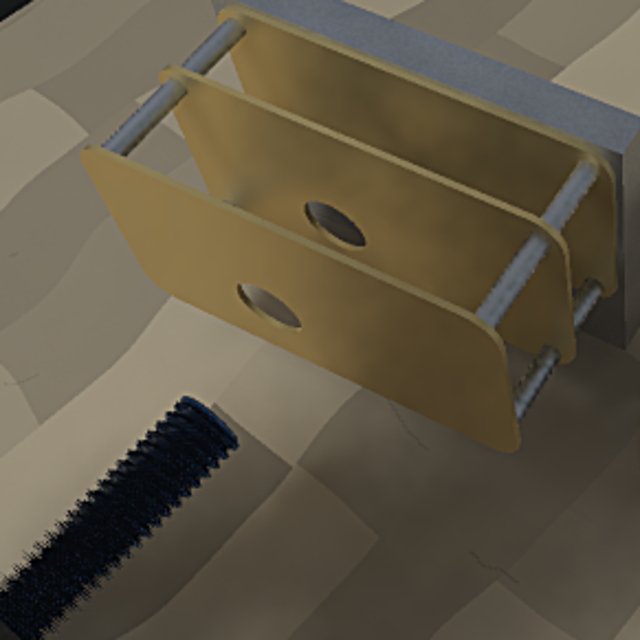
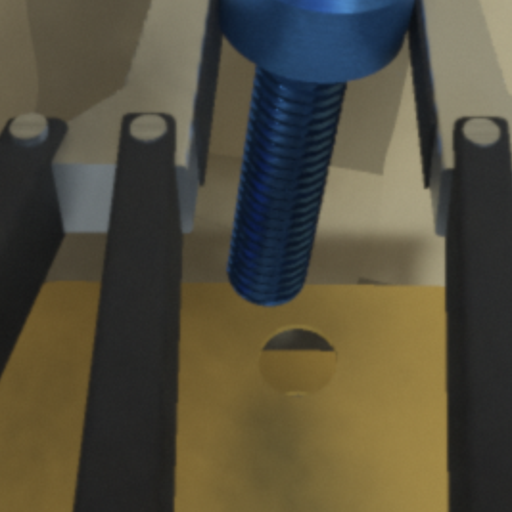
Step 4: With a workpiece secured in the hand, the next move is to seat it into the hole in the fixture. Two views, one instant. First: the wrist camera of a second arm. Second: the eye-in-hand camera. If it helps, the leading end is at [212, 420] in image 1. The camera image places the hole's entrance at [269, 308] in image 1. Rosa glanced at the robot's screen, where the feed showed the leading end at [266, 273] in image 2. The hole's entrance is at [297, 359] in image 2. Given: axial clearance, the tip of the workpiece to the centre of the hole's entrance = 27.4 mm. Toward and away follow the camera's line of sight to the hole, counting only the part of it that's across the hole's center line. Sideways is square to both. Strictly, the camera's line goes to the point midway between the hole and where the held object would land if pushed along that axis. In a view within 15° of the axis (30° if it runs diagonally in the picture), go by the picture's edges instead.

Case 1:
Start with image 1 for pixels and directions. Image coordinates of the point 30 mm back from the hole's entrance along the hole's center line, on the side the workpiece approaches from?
[180, 418]
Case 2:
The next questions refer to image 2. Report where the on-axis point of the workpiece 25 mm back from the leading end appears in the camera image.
[281, 186]
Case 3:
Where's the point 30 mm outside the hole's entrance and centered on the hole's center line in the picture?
[297, 266]
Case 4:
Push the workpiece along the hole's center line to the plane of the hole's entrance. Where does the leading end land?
[268, 357]
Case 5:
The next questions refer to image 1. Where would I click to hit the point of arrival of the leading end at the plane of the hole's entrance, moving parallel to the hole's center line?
[291, 319]
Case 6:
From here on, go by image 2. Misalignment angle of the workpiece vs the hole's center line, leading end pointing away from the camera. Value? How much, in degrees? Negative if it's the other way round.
0
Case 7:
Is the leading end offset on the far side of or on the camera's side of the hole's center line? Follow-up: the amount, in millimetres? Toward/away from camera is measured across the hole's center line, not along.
0.5 mm to the far side
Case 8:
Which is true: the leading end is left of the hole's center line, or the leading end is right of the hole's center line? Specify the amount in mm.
6.0 mm left
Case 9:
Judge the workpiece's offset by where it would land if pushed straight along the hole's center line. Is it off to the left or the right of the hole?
left
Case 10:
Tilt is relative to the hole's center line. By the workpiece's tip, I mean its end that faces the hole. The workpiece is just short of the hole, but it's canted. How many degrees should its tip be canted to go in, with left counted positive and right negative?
-8°
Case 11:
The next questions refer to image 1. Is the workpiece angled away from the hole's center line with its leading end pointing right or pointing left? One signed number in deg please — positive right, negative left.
7
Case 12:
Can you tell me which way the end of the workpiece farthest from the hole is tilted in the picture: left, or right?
Left
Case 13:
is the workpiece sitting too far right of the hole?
yes
